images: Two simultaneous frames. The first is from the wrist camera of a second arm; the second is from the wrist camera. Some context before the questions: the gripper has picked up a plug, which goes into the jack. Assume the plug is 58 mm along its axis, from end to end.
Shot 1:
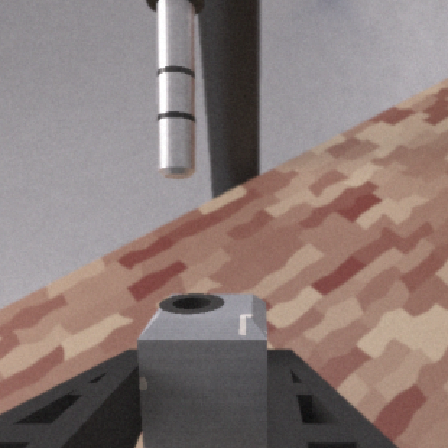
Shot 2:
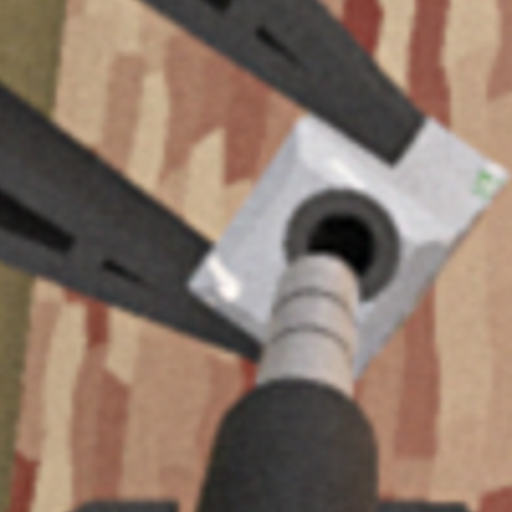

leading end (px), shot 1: (177, 176)
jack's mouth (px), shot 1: (192, 303)
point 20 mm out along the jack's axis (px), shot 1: (188, 186)
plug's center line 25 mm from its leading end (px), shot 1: (175, 31)
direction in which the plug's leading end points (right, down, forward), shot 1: [0.02, 1.00, -0.04]
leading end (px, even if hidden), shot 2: (317, 290)
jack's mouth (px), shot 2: (342, 247)
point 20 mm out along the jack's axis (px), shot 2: (284, 293)
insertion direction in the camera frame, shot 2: [0.15, -0.12, 0.98]
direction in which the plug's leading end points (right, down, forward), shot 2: [-0.04, -0.24, 0.97]
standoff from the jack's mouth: 21.5 mm
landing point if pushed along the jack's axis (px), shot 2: (374, 241)
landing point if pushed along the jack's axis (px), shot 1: (181, 299)
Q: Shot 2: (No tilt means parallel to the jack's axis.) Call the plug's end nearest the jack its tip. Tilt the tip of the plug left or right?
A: Right
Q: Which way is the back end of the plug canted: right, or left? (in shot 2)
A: It's canted right.
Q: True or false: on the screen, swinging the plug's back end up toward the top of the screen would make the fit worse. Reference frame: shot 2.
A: False
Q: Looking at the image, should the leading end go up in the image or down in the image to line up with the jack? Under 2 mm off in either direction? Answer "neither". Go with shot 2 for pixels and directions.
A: neither
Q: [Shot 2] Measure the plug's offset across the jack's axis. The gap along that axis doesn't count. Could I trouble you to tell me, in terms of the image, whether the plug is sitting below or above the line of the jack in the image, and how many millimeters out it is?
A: Above, 0.6 mm
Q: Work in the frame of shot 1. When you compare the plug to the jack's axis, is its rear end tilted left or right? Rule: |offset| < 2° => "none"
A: none
